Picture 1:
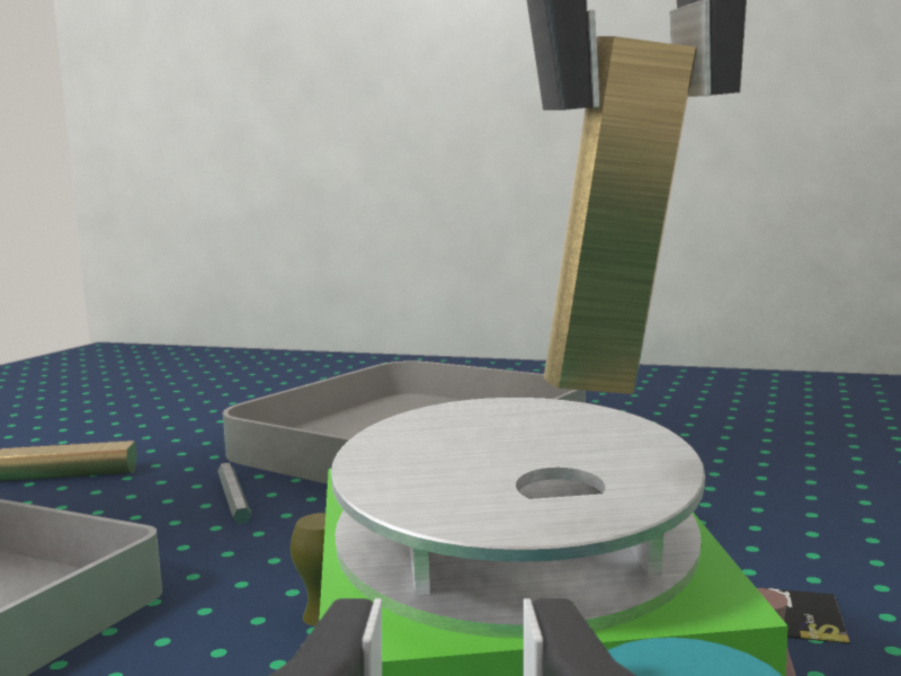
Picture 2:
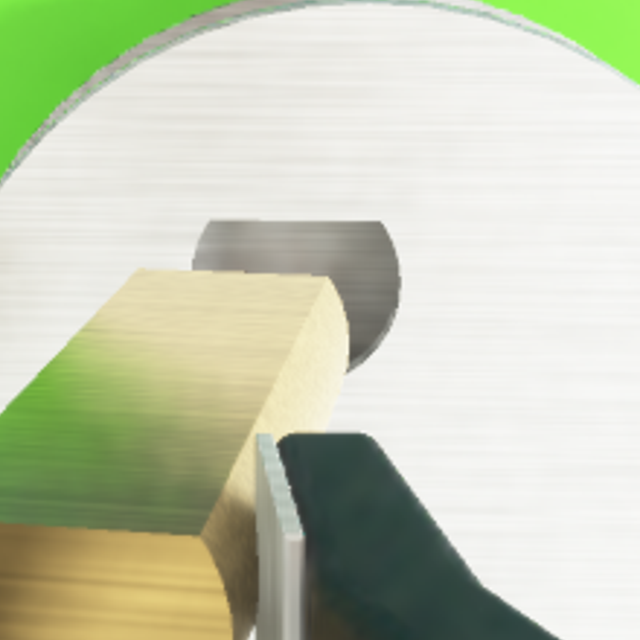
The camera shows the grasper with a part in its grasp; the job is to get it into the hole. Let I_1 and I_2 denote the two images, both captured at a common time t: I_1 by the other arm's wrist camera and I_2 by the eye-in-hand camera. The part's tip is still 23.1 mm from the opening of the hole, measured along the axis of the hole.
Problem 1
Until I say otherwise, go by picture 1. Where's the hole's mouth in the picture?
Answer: (560, 485)
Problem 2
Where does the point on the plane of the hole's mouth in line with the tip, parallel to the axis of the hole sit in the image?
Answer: (586, 483)
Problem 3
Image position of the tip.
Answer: (588, 382)
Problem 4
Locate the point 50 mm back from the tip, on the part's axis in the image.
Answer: (629, 139)
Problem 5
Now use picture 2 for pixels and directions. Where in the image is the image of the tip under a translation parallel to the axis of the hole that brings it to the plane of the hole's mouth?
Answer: (231, 278)
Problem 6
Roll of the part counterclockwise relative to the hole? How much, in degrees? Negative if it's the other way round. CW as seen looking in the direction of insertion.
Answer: 0
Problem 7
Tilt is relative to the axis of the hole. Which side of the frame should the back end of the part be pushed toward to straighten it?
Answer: Right
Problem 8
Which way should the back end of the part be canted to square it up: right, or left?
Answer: It should be canted right.
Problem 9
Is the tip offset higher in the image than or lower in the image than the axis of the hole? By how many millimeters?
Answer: Higher, 0.2 mm
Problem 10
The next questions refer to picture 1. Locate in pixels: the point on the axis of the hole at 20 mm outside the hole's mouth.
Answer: (561, 397)
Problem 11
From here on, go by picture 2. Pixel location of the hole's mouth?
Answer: (295, 281)
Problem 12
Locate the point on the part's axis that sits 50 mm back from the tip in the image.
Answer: (115, 525)
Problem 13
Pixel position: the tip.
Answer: (232, 338)
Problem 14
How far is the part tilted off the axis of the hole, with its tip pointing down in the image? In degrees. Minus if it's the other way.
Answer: 1
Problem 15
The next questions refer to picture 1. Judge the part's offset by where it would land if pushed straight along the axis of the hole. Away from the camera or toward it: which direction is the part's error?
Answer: Away from the camera.
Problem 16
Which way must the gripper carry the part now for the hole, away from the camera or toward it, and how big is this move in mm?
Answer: Toward the camera, 1.2 mm.
